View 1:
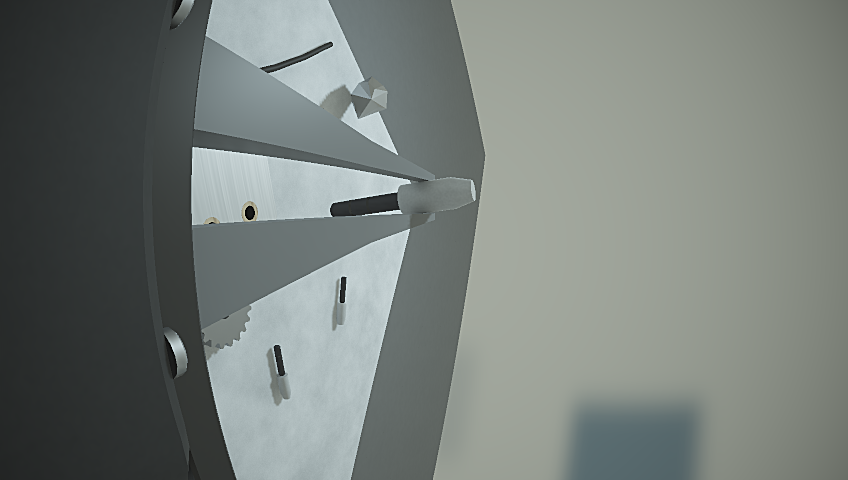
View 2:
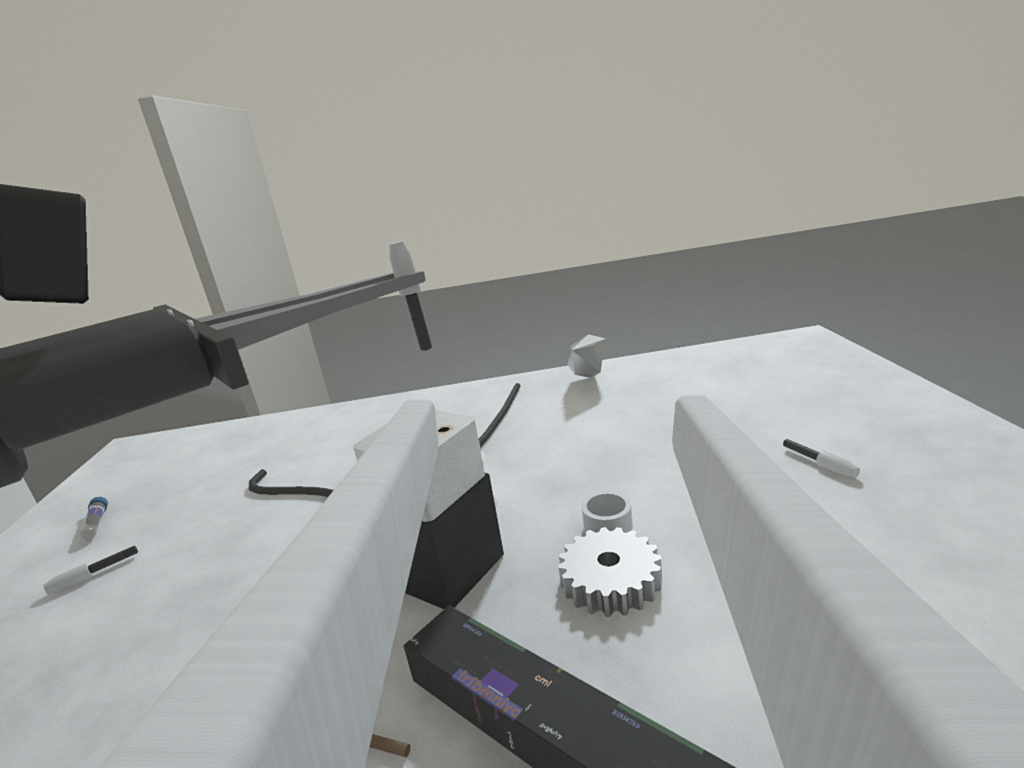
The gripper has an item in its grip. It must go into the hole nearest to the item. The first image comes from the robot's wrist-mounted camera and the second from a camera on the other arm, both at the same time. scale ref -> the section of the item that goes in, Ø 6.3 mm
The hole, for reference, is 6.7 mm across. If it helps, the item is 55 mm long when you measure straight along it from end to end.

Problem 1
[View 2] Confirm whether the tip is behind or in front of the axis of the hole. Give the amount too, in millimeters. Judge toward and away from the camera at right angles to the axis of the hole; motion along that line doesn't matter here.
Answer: 0 mm
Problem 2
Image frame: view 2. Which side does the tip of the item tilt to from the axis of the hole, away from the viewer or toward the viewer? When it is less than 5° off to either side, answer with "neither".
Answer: toward
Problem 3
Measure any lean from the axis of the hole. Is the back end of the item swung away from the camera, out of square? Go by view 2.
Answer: Yes
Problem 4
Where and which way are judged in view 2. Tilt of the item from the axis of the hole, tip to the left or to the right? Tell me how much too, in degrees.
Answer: 4° right
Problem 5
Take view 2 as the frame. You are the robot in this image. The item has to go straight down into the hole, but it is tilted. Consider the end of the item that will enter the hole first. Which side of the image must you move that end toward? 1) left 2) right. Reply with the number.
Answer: 1
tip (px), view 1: (333, 211)
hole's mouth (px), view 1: (249, 212)
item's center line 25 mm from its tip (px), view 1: (390, 202)
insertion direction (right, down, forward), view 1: [-0.95, -0.03, 0.31]
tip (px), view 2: (426, 349)
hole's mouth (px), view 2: (443, 429)
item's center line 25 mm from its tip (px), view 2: (413, 302)
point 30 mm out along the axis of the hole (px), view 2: (433, 379)
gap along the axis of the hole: 47 mm
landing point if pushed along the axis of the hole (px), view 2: (443, 429)
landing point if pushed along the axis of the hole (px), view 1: (249, 213)
